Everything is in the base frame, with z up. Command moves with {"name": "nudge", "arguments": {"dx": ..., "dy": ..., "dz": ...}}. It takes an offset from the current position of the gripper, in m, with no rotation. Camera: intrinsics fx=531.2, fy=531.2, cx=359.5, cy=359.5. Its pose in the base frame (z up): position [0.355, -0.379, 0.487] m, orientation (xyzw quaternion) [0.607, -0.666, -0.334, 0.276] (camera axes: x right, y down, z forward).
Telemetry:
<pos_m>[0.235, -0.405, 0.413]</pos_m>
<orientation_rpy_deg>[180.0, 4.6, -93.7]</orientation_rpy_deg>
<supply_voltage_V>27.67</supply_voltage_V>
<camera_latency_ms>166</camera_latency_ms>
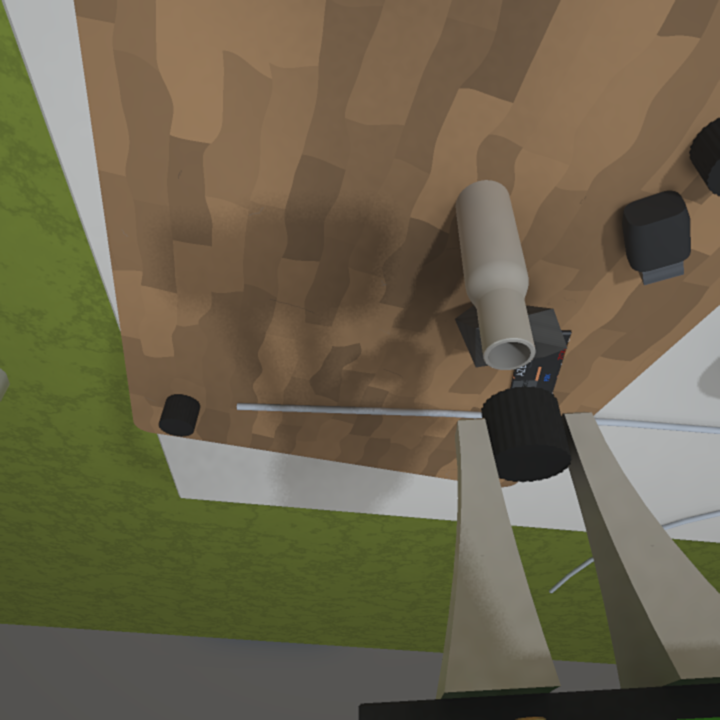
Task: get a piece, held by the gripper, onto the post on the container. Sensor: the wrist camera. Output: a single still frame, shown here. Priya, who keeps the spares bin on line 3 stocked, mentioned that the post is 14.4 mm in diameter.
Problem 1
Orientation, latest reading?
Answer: [180.0, 4.6, -93.7]

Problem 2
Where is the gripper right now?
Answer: [0.235, -0.405, 0.413]

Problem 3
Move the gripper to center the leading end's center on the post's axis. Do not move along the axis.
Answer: {"name": "nudge", "arguments": {"dx": 0.000, "dy": 0.000, "dz": 0.000}}
